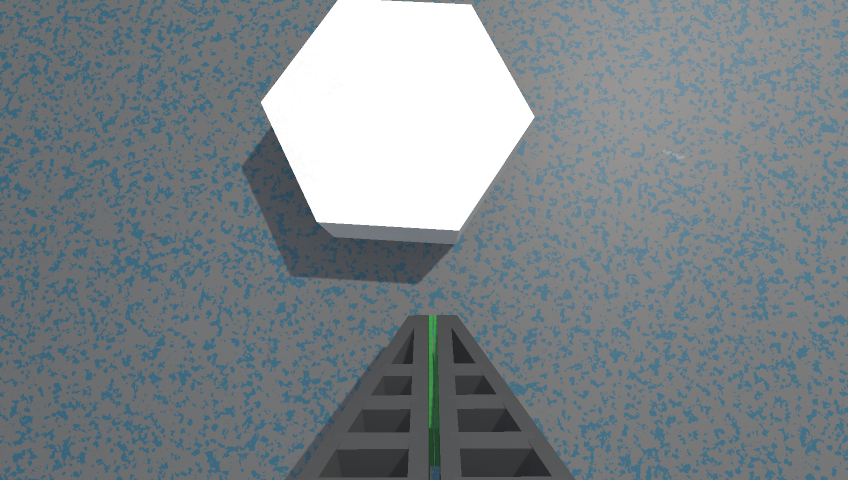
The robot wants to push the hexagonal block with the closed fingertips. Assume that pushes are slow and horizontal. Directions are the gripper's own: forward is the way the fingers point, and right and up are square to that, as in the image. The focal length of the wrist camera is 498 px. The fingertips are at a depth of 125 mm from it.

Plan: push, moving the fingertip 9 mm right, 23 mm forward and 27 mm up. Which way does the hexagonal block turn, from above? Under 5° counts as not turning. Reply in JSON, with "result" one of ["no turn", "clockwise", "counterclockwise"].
{"result": "counterclockwise"}
